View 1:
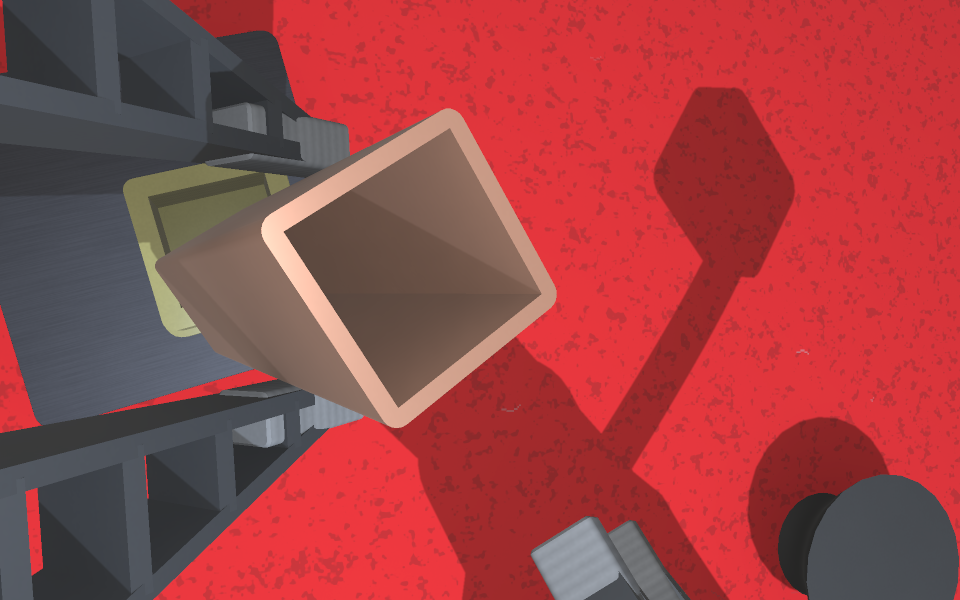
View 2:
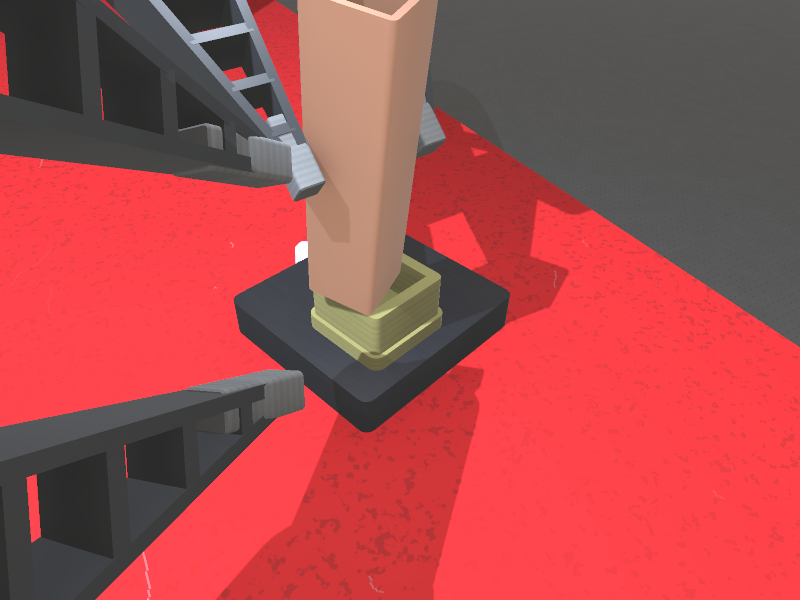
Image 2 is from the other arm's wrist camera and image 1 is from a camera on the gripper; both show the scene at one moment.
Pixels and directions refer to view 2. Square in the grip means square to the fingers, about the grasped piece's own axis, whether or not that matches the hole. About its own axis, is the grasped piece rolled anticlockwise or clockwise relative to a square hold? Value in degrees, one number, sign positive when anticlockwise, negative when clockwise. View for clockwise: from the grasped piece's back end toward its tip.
30
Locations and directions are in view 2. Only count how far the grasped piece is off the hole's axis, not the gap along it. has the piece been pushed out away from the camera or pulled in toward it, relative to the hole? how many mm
pulled in toward the camera, 8.4 mm
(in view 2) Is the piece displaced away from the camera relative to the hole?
No
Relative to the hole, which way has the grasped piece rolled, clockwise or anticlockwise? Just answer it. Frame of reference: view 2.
anticlockwise
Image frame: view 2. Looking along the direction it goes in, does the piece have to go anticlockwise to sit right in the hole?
No
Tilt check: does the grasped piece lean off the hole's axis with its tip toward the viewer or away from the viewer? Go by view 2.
away
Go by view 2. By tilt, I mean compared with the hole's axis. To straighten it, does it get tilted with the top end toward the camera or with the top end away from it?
Top away
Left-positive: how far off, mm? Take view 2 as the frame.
9.2 mm
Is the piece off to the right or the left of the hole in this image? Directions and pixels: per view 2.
The left
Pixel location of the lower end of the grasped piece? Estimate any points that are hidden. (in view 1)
(234, 280)
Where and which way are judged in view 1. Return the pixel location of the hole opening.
(223, 238)
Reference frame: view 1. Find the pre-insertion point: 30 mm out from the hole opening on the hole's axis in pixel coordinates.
(216, 223)
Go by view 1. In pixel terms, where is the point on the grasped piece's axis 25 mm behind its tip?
(254, 278)
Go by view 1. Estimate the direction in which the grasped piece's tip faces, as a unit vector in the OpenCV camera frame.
[-0.48, -0.01, 0.88]
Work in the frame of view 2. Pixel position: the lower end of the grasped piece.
(355, 278)
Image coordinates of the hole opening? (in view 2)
(376, 276)
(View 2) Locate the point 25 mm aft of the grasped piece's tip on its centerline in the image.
(357, 238)
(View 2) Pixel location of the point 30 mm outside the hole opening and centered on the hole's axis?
(376, 218)
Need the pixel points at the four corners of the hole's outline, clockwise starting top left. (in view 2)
(326, 276), (376, 247), (426, 276), (376, 308)
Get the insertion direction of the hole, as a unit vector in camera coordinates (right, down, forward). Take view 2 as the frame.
[-0.02, 0.77, 0.64]
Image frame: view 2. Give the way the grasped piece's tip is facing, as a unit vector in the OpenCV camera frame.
[-0.09, 0.62, 0.78]
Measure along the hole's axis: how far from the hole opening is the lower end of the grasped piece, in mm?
5.2 mm
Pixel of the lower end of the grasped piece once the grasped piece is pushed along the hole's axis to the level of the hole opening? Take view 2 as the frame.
(355, 288)
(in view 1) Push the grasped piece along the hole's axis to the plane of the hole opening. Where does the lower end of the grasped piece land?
(235, 281)
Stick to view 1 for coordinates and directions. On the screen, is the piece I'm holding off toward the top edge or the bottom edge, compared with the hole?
bottom
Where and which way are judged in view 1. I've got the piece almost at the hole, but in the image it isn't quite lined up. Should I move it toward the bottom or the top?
top
